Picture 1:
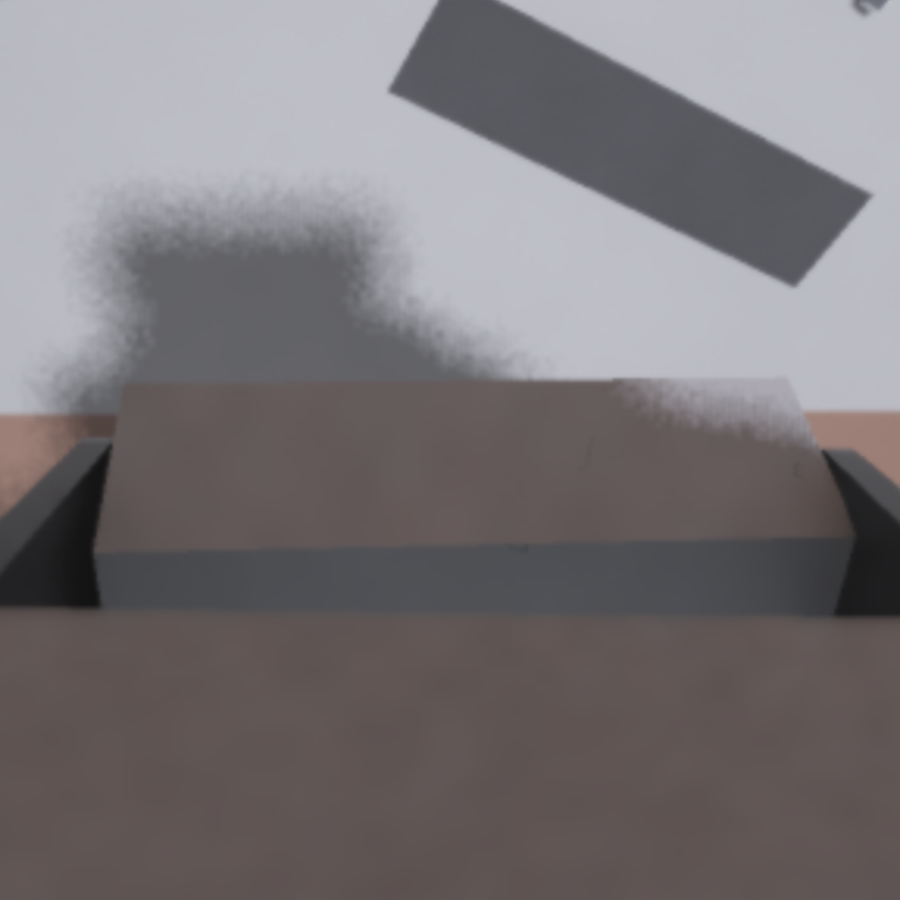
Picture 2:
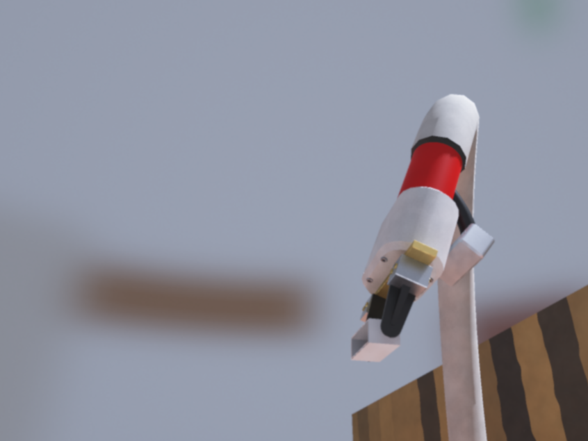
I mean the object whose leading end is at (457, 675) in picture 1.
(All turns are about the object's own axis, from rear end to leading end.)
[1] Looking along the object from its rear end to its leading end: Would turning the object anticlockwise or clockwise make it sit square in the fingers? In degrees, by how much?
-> 4 degrees clockwise

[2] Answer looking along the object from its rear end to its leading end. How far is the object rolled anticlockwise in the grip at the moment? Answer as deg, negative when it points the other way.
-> 4
